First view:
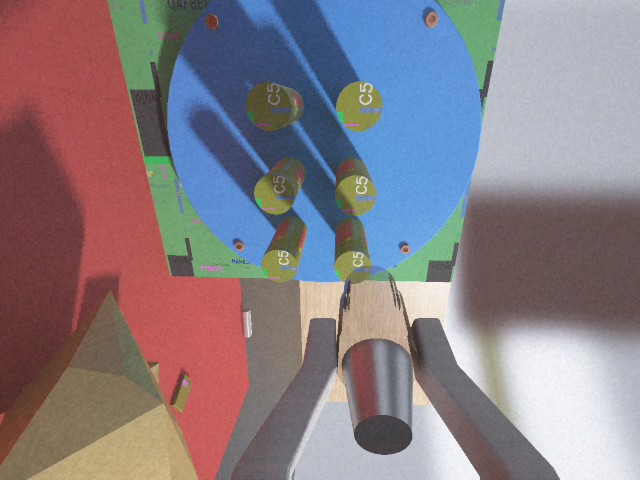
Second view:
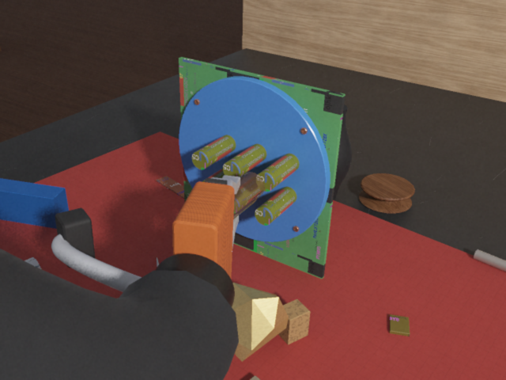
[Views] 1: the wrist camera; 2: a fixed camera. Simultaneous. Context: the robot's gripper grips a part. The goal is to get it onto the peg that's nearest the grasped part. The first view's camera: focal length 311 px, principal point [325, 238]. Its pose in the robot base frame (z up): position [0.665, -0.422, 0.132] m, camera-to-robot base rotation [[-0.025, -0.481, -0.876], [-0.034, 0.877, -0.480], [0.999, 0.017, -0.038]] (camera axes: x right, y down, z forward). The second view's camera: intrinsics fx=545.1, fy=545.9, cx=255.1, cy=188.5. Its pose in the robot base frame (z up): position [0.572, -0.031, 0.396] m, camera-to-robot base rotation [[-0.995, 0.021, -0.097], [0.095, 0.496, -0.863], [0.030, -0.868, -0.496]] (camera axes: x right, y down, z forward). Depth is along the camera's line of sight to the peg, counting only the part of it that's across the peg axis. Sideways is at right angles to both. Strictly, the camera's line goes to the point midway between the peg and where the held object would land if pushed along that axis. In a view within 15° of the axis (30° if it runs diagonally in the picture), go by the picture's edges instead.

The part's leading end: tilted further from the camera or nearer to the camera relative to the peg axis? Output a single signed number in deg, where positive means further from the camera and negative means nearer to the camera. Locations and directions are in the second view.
-2.7

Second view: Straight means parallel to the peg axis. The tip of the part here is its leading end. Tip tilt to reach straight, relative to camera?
2.7° away from the camera.

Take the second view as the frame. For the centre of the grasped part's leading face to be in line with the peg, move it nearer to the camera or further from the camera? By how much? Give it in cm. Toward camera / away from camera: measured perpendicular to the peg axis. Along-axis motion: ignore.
0.5 cm further
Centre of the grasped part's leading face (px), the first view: [369, 288]
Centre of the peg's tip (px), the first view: [352, 267]
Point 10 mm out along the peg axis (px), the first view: [353, 277]
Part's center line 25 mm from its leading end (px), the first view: [372, 321]
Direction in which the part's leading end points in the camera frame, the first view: [0.09, -0.38, 0.92]
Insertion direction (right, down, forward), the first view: [0.04, -0.40, 0.92]
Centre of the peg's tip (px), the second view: [264, 182]
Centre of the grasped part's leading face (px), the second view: [253, 183]
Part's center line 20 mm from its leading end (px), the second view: [241, 193]
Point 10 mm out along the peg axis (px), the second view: [259, 186]
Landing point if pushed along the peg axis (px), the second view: [264, 175]
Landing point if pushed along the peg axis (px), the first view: [366, 268]
